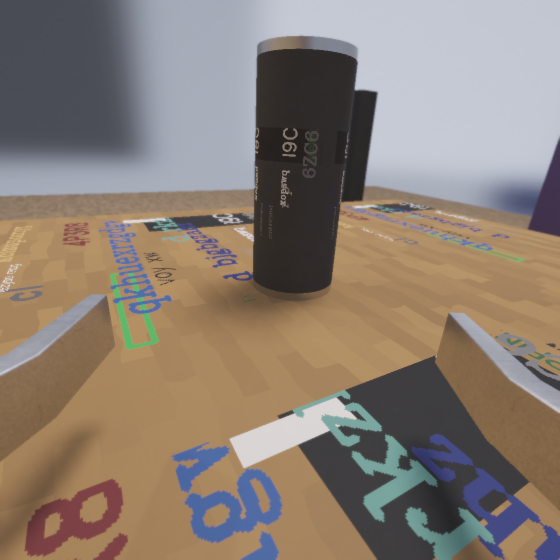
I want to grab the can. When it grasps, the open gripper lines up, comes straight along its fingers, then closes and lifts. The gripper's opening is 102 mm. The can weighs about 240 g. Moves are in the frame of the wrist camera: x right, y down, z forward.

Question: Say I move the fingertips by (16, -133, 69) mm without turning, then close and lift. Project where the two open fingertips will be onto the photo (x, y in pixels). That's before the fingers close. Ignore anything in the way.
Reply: (209, 46) and (407, 57)

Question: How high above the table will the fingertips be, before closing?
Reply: 132 mm

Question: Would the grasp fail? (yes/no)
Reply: no
